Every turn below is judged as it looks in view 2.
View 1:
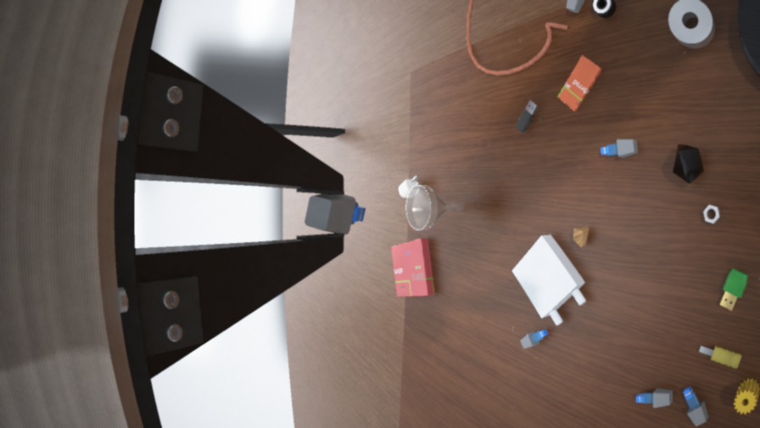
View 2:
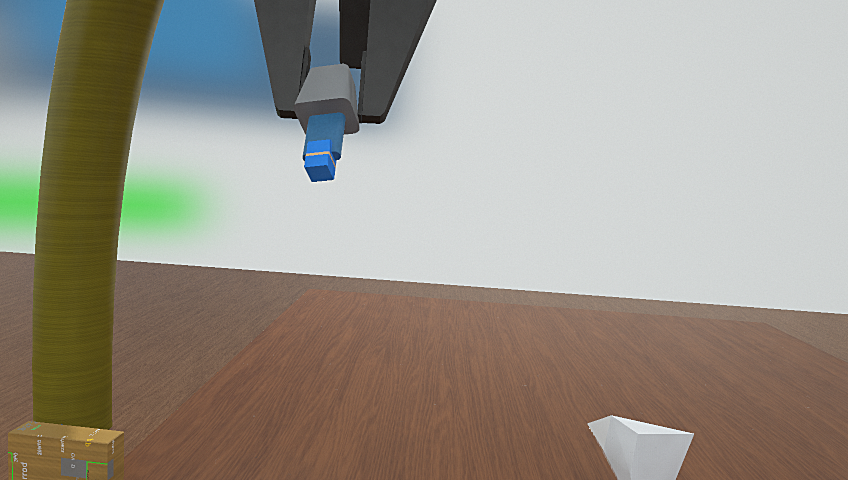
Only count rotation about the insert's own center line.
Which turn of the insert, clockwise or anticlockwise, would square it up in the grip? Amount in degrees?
14 deg clockwise
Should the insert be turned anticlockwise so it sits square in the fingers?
No
